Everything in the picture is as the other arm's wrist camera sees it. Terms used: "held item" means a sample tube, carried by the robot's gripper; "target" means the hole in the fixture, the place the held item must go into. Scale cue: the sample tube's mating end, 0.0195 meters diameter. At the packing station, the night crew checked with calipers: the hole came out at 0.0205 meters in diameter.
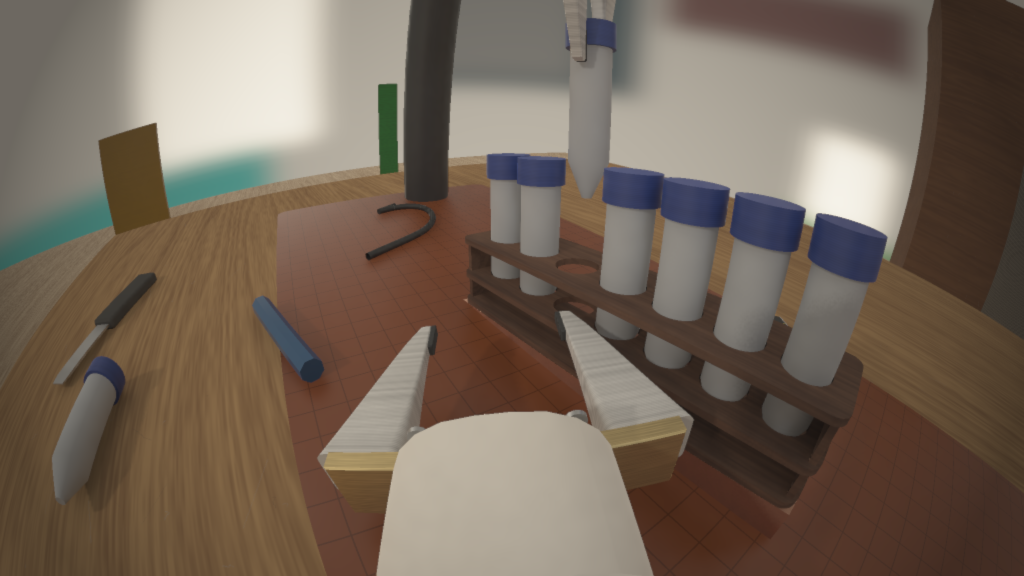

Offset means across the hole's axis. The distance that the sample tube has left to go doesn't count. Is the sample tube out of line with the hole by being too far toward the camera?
No

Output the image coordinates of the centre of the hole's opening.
(577, 265)

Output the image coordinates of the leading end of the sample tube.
(586, 197)

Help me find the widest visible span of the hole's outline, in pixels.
44

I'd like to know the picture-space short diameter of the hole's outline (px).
15

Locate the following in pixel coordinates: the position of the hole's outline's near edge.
(576, 273)

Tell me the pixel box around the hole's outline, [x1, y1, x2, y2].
[555, 258, 599, 273]

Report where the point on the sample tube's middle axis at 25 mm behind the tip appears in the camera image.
(589, 146)

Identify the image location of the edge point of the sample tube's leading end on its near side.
(586, 198)

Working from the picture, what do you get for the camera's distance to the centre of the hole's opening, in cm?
17.6 cm

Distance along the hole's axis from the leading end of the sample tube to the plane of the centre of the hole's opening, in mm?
28.7 mm

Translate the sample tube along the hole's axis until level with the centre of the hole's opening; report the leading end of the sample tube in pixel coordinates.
(583, 253)
